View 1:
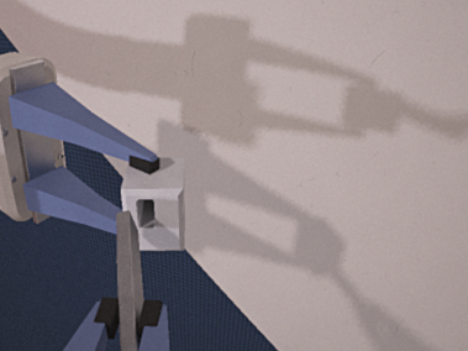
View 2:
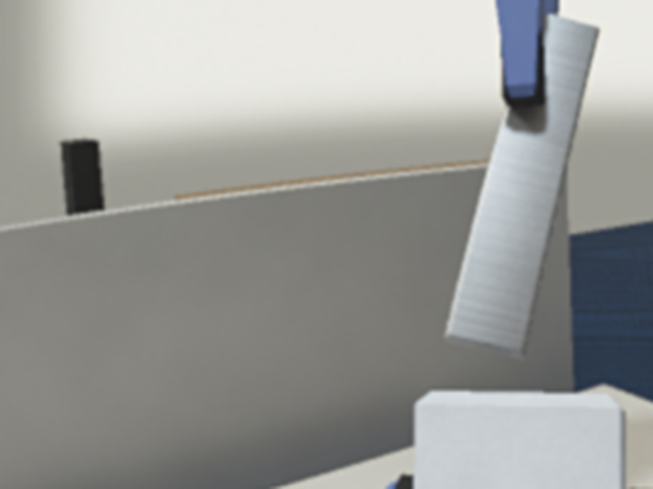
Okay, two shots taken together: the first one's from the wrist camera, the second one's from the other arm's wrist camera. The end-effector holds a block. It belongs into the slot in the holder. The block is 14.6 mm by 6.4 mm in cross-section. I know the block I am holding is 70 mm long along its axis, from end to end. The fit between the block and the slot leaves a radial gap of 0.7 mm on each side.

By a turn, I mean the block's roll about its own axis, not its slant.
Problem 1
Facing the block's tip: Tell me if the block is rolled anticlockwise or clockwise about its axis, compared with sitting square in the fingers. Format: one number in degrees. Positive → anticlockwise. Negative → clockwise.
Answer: -11
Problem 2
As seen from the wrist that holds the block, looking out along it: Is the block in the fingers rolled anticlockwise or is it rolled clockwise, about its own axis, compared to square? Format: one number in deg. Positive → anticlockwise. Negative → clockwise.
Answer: 11
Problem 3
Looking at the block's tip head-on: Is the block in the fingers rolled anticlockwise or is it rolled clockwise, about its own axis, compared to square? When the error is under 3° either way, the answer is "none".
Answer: Clockwise
